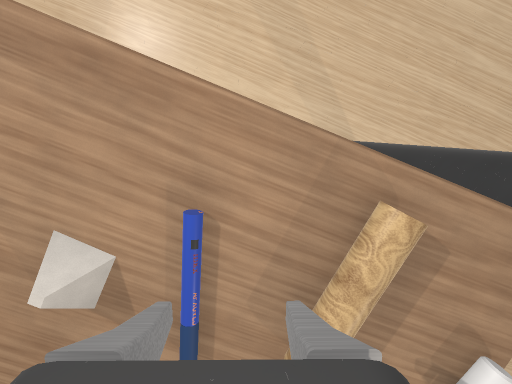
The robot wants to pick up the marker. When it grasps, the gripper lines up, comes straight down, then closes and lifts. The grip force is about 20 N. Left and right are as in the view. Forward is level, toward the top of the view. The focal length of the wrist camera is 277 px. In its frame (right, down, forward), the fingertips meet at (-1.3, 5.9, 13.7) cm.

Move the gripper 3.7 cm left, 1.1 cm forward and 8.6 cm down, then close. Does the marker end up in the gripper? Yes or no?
No

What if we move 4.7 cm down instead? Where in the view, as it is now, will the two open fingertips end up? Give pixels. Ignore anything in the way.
(192, 267) and (277, 266)

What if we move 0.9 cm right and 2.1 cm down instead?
(198, 288) and (296, 287)

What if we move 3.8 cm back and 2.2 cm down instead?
(186, 345) and (280, 345)

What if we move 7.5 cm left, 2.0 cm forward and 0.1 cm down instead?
(12, 274) and (129, 273)

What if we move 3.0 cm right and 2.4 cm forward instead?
(233, 266) and (350, 266)

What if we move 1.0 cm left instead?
(151, 311) and (264, 311)

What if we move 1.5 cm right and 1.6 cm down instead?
(207, 293) and (309, 292)
